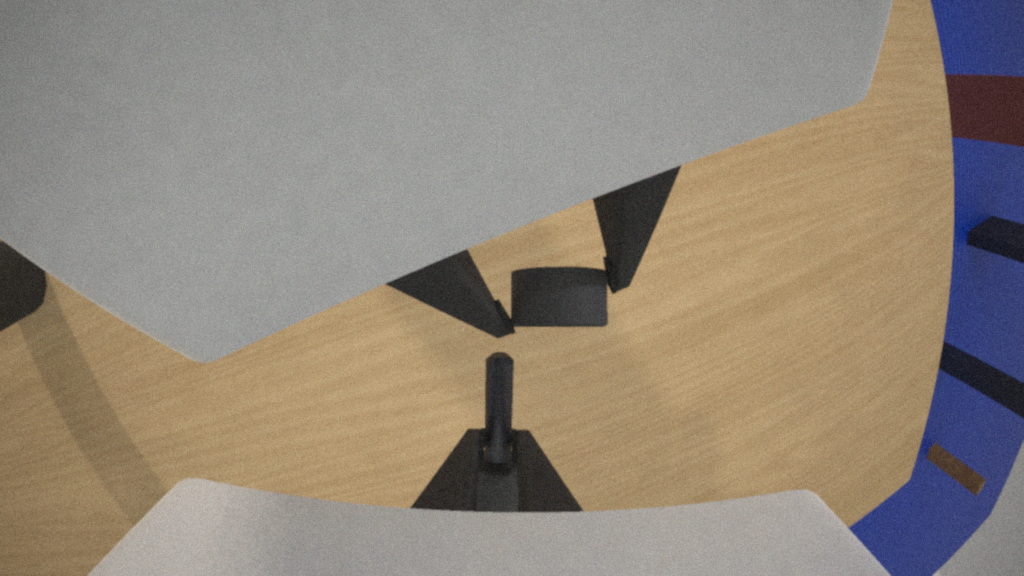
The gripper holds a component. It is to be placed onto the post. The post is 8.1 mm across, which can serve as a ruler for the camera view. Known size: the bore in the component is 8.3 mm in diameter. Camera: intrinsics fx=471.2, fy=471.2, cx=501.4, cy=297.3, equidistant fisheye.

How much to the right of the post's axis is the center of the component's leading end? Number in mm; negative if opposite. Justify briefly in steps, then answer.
Leading end at (559, 327), post at (499, 354)
Gap along the axis ≈ 8.2 mm
Pushed straight on, it lands at (557, 354)
Its miss has a component of 58.0 px to the right
Scale that way ≈ 3.56 px/mm
Offset = 58.0 / 3.56 = 16.3 mm
Answer: 16.3
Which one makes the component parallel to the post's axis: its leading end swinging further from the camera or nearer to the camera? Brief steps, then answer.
Leading end at (559, 327)
10 mm back along its center line: (559, 291)
If it were straight, that would be at (561, 292)
The difference has a component of 2.8 px further from the camera
At about 0.89 px/mm, that's 2.8 / 0.89 = 3.1 mm
Its back end leans asin(3.1 / 10) = 18° that way, so its leading end points nearer to the camera
Answer: Further
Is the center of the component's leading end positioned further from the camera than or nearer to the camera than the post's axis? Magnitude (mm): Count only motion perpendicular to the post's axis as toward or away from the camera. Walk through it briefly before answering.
Leading end at (559, 327), post at (499, 354)
Gap along the axis ≈ 8.2 mm
Pushed straight on, it lands at (557, 354)
Its miss has a component of 2.3 px further from the camera
Scale that way ≈ 1.31 px/mm
Offset = 2.3 / 1.31 = 1.8 mm
Answer: Further, 1.8 mm
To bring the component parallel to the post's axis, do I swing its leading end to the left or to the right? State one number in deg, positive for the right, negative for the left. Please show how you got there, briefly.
Leading end at (559, 327)
10 mm back along its center line: (559, 291)
If it were straight, that would be at (561, 292)
The difference has a component of 1.4 px to the left
At about 3.62 px/mm, that's 1.4 / 3.62 = 0.4 mm
Its back end leans asin(0.4 / 10) = 2° that way, so its leading end points to the right
Answer: -2
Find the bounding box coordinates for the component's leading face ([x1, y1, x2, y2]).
[511, 326, 607, 327]
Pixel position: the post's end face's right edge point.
(508, 355)
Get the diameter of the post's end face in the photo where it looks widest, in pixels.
16 px
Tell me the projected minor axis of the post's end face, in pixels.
6 px
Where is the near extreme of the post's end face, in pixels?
(499, 357)
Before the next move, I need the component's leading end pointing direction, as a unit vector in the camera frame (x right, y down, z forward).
[0.00, 1.00, -0.07]
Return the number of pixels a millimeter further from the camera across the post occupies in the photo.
1.3
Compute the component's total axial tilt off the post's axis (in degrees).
19°
